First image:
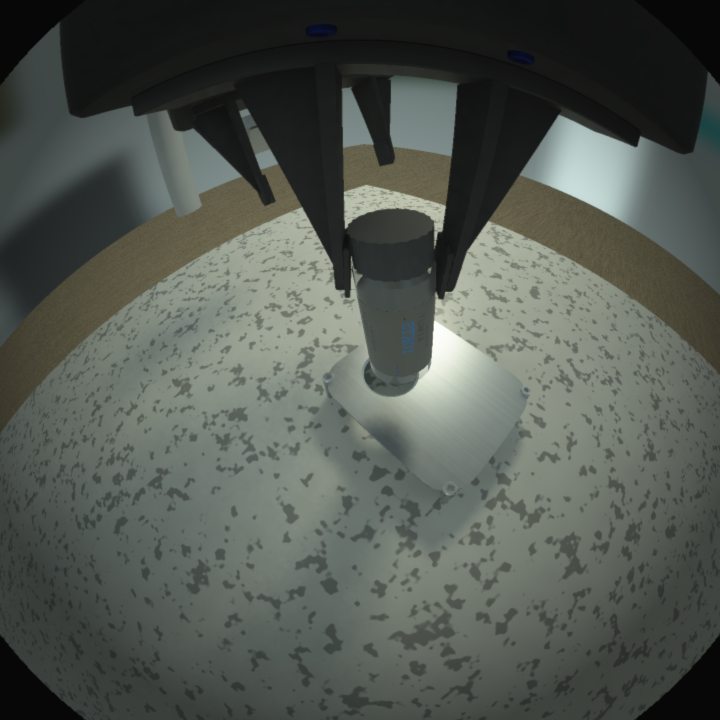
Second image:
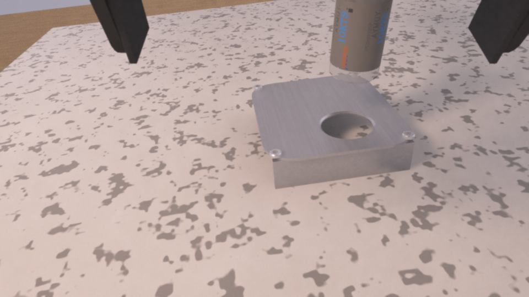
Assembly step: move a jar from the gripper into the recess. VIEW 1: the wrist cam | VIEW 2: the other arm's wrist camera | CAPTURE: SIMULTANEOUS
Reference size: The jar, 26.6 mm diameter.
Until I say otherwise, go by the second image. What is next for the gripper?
Swing the jar's tail end 5° to the left and 2° away from the viewer, pivoting on its bottom. Move the jar 0.0019 m to the left and 0.0127 m toward the viewer. Then guide it straight in.

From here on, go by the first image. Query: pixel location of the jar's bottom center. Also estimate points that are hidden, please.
[401, 362]

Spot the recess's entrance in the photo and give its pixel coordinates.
[390, 372]

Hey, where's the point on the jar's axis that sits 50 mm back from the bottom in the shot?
[393, 262]

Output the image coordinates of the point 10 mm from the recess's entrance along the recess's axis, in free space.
[390, 360]

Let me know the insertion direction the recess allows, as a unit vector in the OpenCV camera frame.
[0.06, 0.63, 0.78]

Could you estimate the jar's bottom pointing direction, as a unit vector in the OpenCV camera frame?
[0.15, 0.62, 0.77]

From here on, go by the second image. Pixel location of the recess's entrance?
[346, 124]

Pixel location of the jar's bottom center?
[352, 74]

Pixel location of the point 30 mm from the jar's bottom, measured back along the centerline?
[361, 19]

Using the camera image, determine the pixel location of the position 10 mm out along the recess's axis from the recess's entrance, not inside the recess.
[347, 108]

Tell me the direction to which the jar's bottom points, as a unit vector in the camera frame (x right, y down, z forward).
[0.00, 0.80, 0.60]

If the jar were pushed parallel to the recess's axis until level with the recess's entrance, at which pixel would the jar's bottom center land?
[350, 113]

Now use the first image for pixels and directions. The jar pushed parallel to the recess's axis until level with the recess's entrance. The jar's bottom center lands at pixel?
[398, 391]
